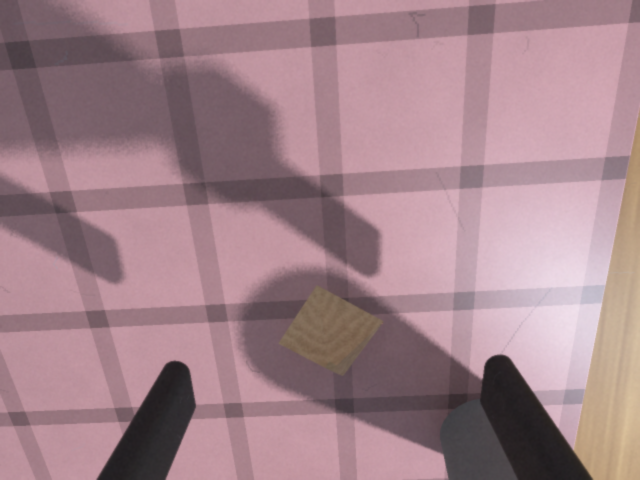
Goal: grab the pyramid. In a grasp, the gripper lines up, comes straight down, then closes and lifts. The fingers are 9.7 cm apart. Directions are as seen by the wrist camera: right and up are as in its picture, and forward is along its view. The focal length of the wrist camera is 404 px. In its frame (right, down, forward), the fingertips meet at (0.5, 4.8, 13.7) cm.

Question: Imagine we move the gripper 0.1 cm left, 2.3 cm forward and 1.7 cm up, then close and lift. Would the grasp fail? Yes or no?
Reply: Yes

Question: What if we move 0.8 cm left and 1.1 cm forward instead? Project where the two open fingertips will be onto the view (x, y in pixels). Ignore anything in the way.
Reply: (183, 373) and (447, 368)

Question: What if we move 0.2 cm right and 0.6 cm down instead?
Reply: (201, 403) and (487, 398)

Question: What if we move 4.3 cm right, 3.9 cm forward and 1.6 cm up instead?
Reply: (319, 316) and (542, 311)

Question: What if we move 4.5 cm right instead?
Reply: (325, 384) and (613, 379)

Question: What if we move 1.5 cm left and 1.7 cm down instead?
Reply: (150, 435) and (435, 431)

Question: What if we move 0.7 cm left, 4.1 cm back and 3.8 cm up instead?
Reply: (113, 289) and (518, 279)

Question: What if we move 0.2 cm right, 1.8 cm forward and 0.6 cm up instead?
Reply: (212, 353) and (465, 348)
